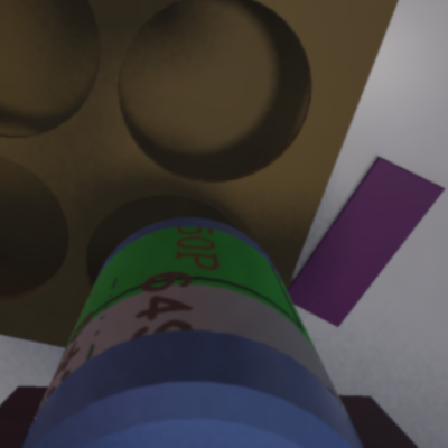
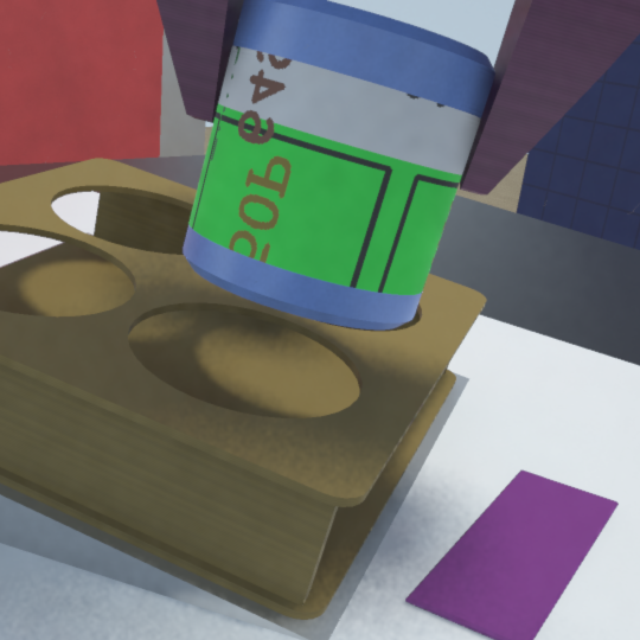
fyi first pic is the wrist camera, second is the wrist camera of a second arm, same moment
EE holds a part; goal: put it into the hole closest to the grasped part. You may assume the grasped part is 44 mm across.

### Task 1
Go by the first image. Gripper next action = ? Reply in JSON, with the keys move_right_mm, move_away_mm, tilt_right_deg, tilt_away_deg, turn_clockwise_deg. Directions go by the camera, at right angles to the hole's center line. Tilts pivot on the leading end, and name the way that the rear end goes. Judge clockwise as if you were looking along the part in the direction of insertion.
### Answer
{"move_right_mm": -5.7, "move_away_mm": 2.2, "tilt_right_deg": 0, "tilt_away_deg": 10, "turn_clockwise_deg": 0}
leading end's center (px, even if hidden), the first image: [188, 305]
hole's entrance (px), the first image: [167, 269]
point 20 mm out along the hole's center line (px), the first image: [161, 332]
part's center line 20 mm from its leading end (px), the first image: [189, 376]
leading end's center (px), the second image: [295, 291]
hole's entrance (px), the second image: [246, 355]
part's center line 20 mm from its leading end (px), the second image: [327, 184]
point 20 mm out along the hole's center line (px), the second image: [271, 257]
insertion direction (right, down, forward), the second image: [-0.23, 0.84, 0.48]
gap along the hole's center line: 14 mm
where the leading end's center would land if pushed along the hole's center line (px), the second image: [277, 359]
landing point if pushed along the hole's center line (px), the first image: [188, 264]
